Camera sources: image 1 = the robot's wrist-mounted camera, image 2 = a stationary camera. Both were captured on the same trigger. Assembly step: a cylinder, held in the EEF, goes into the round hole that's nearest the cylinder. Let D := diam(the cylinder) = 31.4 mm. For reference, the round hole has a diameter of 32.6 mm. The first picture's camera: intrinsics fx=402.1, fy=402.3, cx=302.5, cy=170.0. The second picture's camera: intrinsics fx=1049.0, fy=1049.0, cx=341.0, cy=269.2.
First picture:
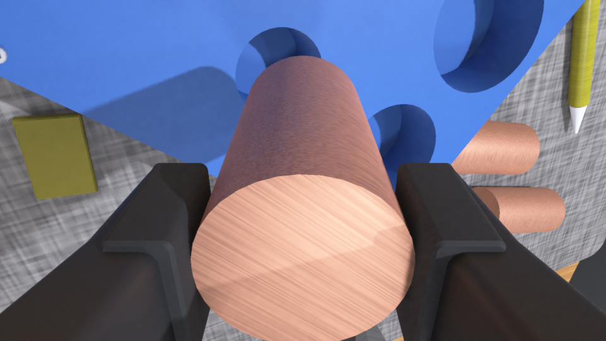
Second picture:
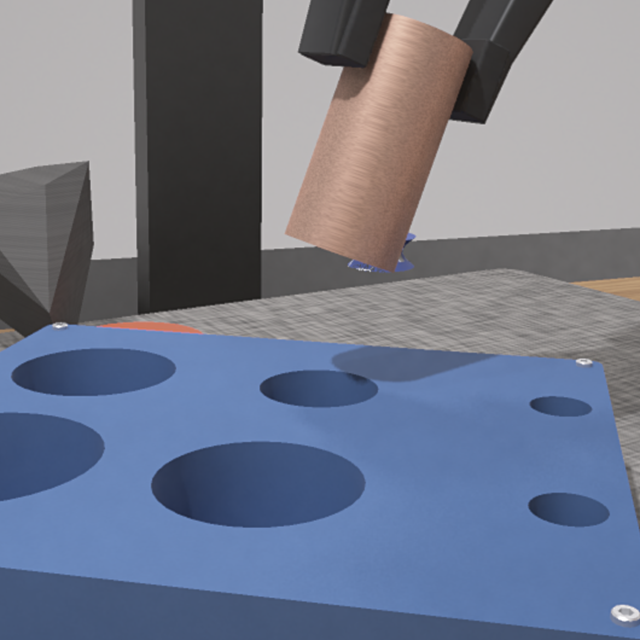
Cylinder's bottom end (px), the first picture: [303, 113]
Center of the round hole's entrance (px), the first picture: [280, 75]
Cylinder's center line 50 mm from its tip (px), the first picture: [303, 219]
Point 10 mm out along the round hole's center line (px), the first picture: [289, 82]
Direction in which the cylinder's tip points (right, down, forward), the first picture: [0.00, -0.48, 0.88]
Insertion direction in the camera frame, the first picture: [-0.35, -0.46, 0.82]
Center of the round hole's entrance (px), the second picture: [318, 387]
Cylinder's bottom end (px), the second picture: [339, 253]
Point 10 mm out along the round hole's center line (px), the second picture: [319, 352]
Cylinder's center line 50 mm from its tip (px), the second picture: [401, 77]
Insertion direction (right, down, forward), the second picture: [-0.02, 0.98, 0.20]
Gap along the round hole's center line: 37 mm
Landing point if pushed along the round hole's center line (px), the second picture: [336, 384]
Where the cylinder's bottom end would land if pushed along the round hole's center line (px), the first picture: [265, 77]
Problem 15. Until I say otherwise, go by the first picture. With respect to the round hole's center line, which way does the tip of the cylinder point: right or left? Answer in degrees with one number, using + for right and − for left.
+21
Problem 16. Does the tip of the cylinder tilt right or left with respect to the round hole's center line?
Right
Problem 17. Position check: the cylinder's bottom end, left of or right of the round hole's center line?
Left
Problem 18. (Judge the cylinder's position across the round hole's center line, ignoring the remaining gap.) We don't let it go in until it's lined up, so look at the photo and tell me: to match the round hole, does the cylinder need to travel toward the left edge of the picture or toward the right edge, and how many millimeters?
Toward the right edge, 6 mm
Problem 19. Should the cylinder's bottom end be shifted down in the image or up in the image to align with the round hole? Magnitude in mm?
0 mm
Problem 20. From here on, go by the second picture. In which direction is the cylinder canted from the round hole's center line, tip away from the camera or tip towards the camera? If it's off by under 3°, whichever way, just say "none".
Towards
